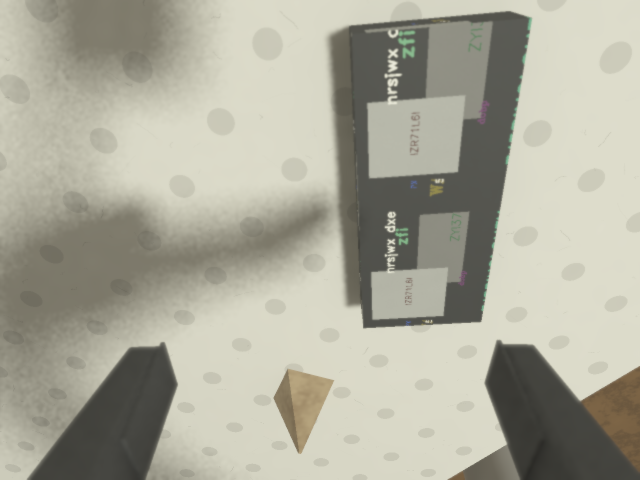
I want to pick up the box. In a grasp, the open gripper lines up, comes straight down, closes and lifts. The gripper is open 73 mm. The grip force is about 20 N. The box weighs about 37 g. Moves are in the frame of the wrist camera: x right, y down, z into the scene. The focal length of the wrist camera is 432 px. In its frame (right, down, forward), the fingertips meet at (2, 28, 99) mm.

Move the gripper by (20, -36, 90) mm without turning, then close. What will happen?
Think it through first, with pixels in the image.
Open fingertips: (287, 223) and (454, 221)
Their height above the table: 10 mm
Way in: a finger hits the box at (458, 247).
Answer: A finger hits the box on the way in.
